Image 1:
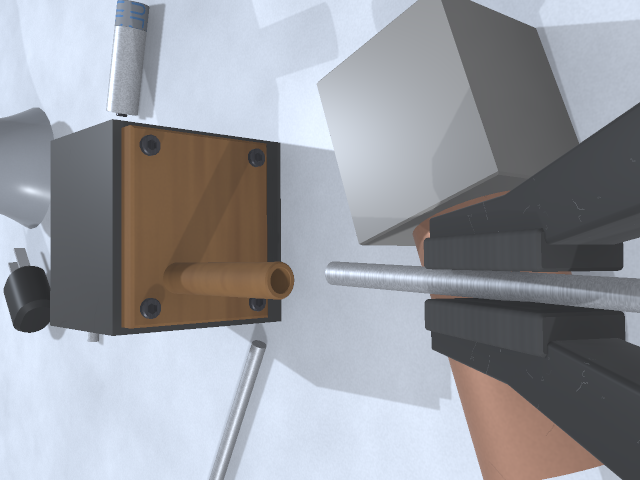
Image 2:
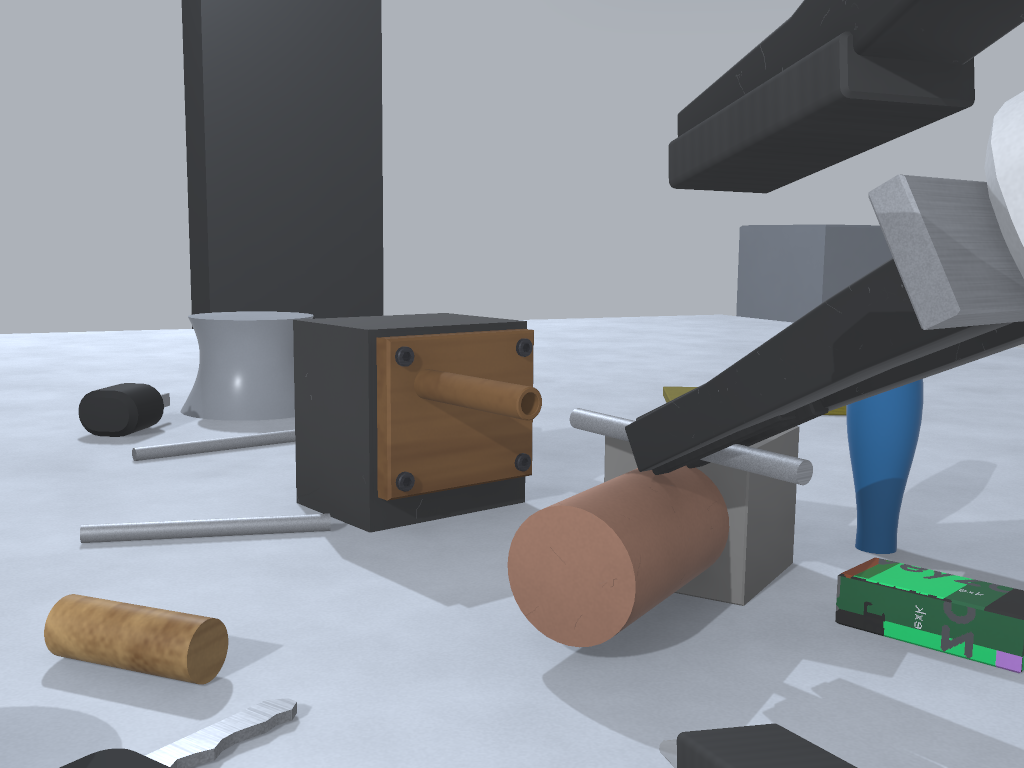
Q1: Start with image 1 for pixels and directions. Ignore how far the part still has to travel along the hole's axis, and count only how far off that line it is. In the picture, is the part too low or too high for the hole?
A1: It's too high in the picture.
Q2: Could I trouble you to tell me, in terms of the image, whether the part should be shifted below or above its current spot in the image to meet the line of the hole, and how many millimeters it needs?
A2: Below, 2.0 mm
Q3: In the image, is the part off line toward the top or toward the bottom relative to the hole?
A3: Toward the top
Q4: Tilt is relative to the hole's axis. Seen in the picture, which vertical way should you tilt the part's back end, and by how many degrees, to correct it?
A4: Up, 2°
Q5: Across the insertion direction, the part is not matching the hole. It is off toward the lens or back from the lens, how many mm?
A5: Back from the lens, 1.8 mm.
